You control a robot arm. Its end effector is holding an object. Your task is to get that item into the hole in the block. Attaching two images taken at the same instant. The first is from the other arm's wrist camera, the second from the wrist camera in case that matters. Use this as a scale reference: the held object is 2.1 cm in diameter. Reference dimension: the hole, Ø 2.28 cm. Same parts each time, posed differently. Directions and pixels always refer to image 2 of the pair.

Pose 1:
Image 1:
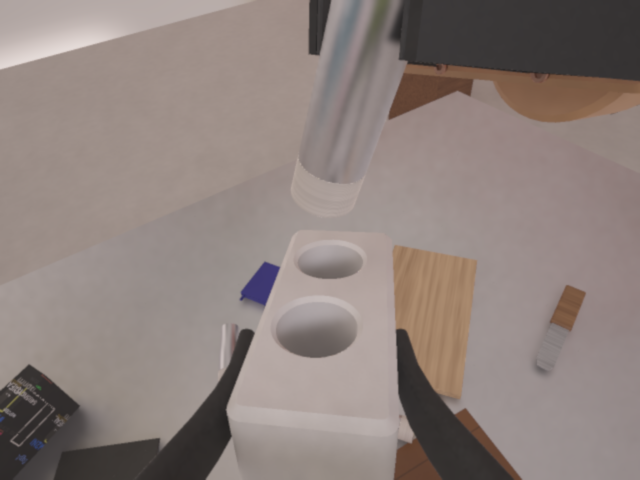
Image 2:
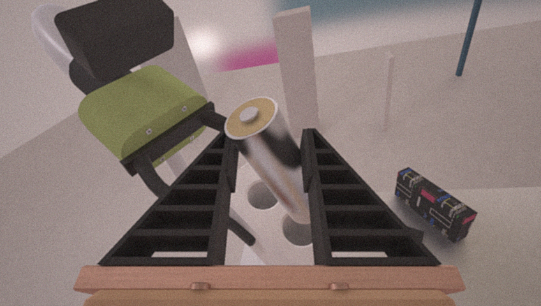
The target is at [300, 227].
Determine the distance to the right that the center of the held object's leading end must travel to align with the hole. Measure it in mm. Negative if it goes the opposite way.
-1
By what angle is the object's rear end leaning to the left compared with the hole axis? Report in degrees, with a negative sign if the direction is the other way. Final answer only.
21
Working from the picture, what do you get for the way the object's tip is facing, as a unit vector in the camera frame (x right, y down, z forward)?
[0.39, 0.60, 0.70]

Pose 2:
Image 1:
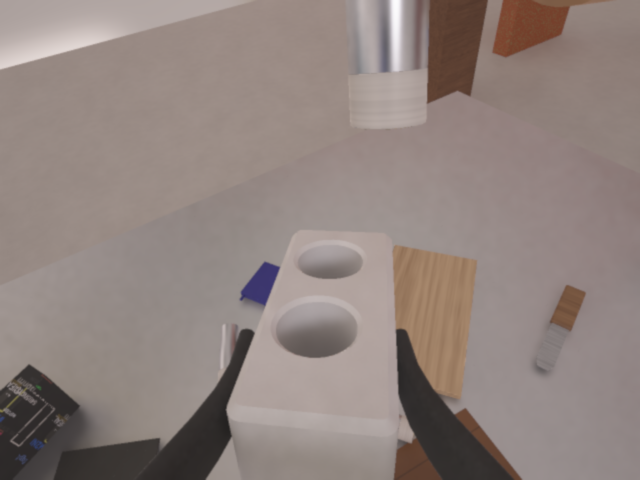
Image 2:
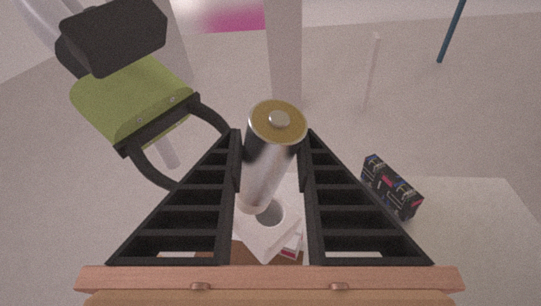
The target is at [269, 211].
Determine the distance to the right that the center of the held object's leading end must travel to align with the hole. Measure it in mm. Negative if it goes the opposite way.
13
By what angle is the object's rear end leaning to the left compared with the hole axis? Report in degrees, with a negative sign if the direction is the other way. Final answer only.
-7
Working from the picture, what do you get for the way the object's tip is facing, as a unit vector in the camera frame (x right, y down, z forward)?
[-0.19, 0.53, 0.83]

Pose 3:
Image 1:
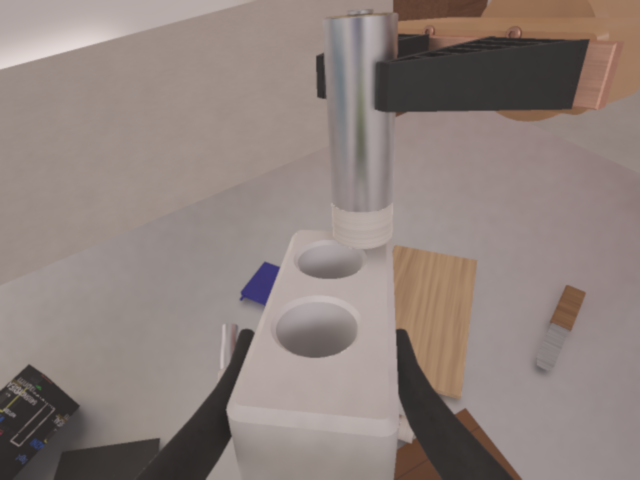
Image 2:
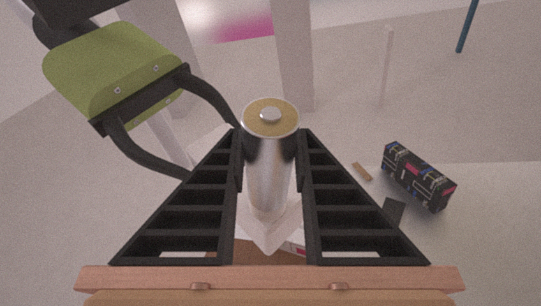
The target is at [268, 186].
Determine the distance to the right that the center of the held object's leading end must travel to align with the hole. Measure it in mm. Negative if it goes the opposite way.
1
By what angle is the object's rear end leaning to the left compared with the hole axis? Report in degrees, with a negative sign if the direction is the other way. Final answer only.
-1
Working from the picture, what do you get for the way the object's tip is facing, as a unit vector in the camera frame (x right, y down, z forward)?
[-0.02, 0.60, 0.80]

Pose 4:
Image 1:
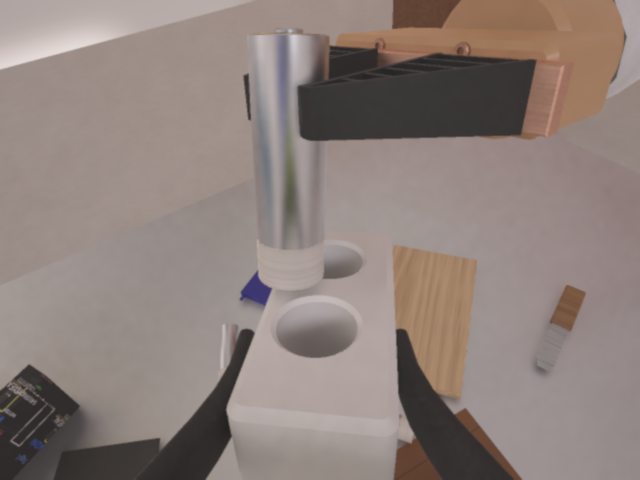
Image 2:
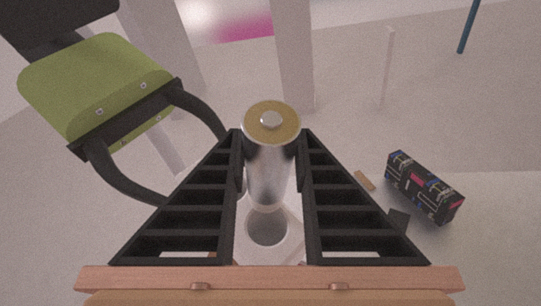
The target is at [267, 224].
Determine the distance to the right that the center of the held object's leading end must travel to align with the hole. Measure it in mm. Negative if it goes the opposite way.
0
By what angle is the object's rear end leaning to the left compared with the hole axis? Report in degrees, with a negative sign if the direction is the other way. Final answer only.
-2
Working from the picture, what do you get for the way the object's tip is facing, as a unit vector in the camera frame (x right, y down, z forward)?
[-0.04, 0.51, 0.86]

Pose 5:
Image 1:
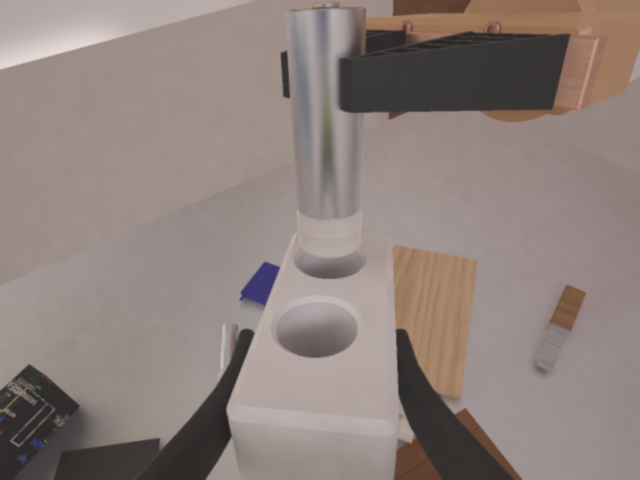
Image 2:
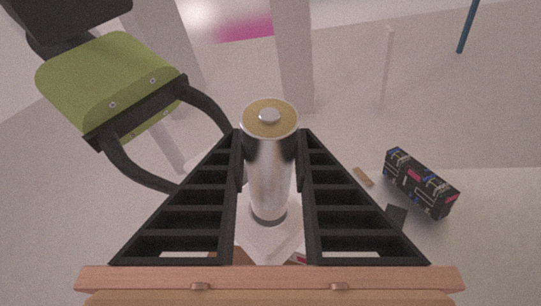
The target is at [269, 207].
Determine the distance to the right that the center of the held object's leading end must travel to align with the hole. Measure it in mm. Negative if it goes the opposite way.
0
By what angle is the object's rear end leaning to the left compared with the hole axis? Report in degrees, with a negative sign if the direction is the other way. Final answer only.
0
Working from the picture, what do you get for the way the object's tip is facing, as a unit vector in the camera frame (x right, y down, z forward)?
[0.00, 0.59, 0.81]
